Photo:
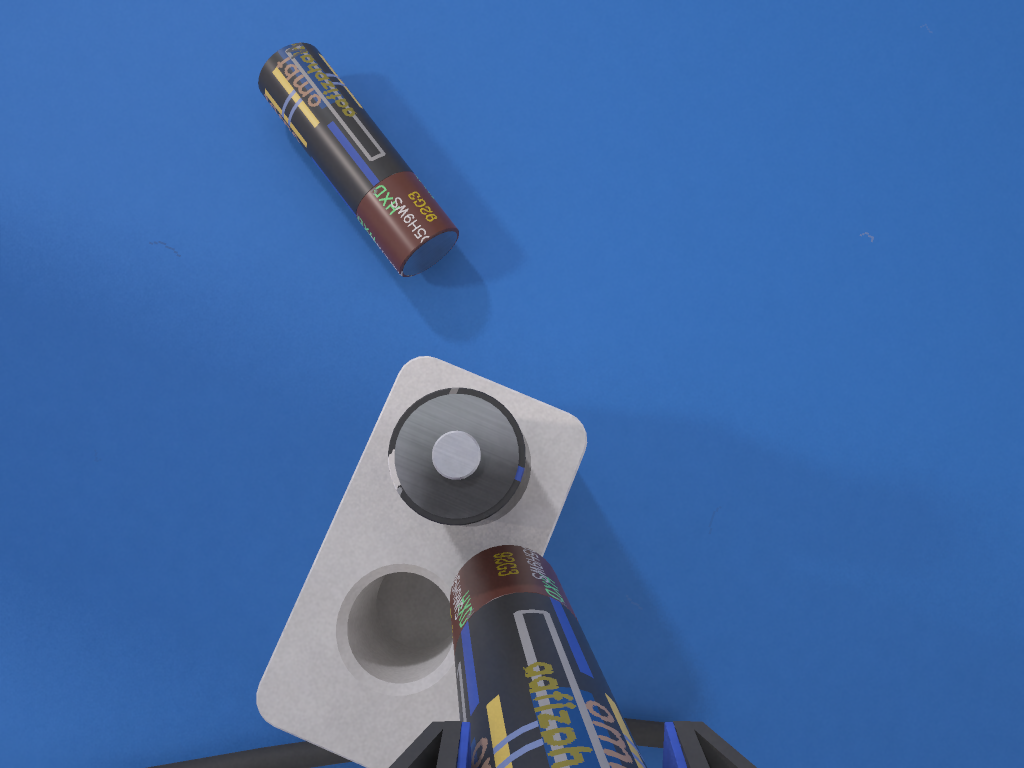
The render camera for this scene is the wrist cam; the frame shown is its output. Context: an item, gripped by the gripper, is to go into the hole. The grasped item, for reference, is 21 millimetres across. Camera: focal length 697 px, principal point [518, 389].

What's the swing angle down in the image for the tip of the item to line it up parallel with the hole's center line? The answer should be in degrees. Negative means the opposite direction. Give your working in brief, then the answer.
Tip at [505, 597]
30 mm back along its center line: [529, 685]
If it were straight, that would be at [504, 628]
The difference has a component of 59.3 px down in the image
At about 7.13 px/mm, that's 59.3 / 7.13 = 8.3 mm
Its back end leans asin(8.3 / 30) = 16° that way, so its tip points up in the image
=> 16
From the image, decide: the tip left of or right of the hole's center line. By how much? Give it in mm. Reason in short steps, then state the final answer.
Tip at [505, 597], hole at [399, 628]
Gap along the axis ≈ 7.2 mm
Pushed straight in, it lands at [505, 591]
Its miss has a component of 105.3 px right
Scale that way ≈ 5.05 px/mm
Offset = 105.3 / 5.05 = 20.9 mm
=> 20.9 mm right
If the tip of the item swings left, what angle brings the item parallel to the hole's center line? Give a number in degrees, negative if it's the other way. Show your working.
Tip at [505, 597]
30 mm back along its center line: [529, 685]
If it were straight, that would be at [504, 628]
The difference has a component of 24.6 px right
At about 6.83 px/mm, that's 24.6 / 6.83 = 3.6 mm
Its back end leans asin(3.6 / 30) = 7° that way, so its tip points left
=> -7
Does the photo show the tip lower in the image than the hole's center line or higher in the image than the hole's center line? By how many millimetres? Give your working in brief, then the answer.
Tip at [505, 597], hole at [399, 628]
Gap along the axis ≈ 7.2 mm
Pushed straight in, it lands at [505, 591]
Its miss has a component of 36.7 px up in the image
Scale that way ≈ 5.22 px/mm
Offset = 36.7 / 5.22 = 7.0 mm
=> 7.0 mm higher
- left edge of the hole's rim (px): [345, 629]
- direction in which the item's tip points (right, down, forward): [-0.13, -0.14, 0.98]
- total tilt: 18°
